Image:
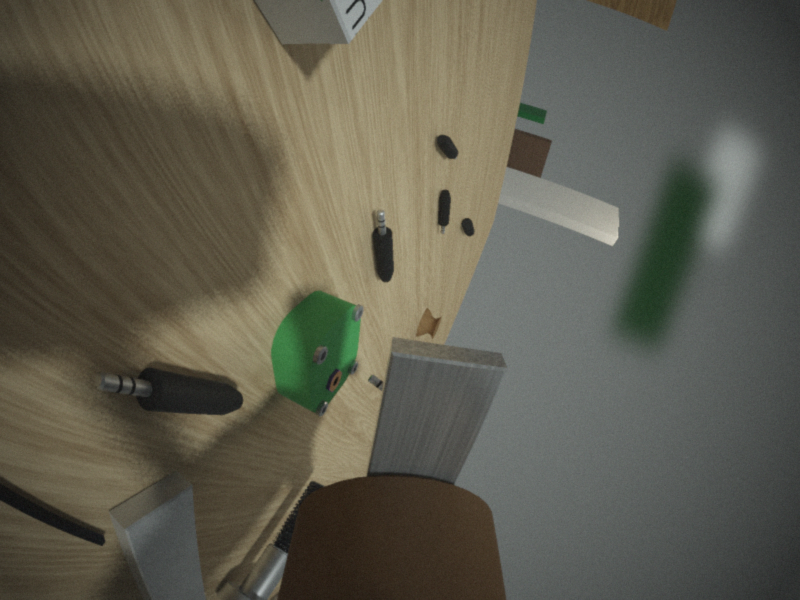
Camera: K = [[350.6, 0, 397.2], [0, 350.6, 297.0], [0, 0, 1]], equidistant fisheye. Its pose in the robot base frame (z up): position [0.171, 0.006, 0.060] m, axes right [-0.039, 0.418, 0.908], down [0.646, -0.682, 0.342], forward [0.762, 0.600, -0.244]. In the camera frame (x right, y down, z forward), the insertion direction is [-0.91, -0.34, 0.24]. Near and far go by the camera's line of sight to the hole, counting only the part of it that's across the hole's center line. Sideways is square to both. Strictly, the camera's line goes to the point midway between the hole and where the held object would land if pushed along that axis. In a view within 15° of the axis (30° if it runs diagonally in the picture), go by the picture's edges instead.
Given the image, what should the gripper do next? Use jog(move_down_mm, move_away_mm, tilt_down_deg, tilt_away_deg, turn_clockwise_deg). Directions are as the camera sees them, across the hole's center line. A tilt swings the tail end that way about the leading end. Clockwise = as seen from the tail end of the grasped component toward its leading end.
jog(7.1, -6.5, -13, -15, 0)

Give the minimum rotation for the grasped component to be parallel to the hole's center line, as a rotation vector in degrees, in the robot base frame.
[-6, -18, 0]

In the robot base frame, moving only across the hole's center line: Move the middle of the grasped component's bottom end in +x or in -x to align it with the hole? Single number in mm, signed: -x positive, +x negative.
3

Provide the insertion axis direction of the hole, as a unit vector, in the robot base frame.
[0.00, 0.00, -1.00]

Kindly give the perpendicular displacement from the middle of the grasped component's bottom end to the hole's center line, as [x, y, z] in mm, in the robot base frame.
[-3.2, -9.1, 0.0]

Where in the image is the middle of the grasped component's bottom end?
(369, 377)

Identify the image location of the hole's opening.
(335, 381)

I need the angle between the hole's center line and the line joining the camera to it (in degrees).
72

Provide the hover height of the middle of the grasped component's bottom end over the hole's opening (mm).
10

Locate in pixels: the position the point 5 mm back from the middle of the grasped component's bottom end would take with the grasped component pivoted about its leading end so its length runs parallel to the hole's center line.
(381, 382)

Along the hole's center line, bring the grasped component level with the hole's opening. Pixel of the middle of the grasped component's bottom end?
(347, 367)

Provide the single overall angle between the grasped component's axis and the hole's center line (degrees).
20
